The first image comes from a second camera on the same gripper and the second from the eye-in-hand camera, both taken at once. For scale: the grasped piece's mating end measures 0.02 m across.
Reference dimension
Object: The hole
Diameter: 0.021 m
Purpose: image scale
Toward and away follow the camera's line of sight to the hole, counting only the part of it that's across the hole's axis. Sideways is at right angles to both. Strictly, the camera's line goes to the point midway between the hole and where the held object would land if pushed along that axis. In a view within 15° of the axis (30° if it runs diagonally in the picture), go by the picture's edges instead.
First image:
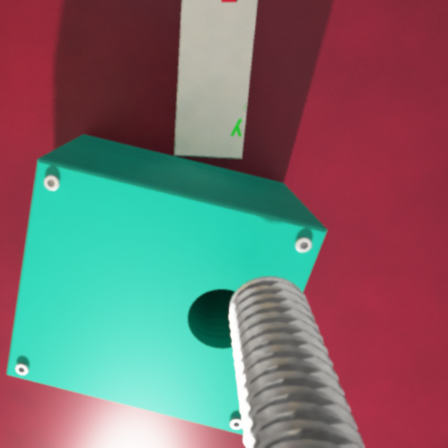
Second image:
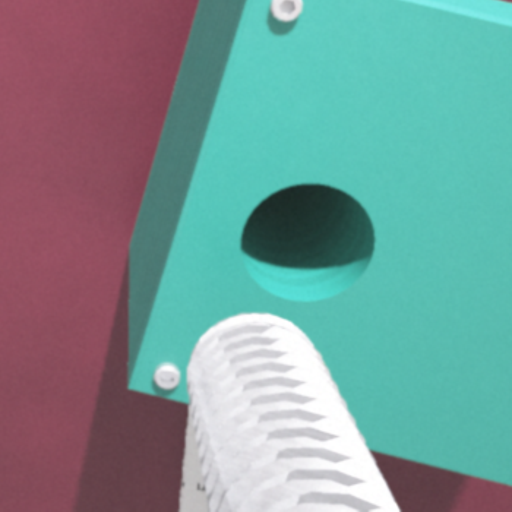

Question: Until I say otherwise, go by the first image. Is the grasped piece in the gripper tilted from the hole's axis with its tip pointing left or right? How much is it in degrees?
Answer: 3° right
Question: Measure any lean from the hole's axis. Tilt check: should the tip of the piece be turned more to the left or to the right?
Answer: left
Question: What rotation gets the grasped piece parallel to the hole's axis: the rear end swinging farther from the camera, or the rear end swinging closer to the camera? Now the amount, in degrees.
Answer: 6° closer
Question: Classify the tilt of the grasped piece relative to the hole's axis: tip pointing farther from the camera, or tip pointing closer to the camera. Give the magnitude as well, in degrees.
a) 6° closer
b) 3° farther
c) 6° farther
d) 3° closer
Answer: a
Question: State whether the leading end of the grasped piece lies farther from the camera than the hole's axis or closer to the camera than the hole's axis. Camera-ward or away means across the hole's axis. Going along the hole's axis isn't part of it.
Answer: Closer
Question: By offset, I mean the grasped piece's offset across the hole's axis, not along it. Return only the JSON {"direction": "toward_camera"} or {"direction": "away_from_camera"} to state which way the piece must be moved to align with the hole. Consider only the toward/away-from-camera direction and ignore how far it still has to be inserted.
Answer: {"direction": "away_from_camera"}
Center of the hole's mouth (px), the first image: (221, 319)
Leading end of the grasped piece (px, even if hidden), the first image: (267, 305)
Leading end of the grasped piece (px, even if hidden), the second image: (253, 372)
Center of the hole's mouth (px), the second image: (307, 243)
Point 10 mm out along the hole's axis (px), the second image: (323, 277)
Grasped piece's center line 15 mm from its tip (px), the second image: (275, 439)
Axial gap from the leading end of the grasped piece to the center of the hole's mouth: 13.7 mm
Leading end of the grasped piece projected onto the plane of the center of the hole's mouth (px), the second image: (239, 317)
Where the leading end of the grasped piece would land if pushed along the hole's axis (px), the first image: (257, 279)
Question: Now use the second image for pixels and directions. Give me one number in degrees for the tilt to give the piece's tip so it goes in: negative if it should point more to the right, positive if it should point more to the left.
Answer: -4°
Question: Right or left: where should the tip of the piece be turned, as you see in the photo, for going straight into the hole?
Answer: right
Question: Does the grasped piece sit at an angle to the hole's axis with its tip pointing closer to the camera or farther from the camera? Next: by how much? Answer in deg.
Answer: 6° farther
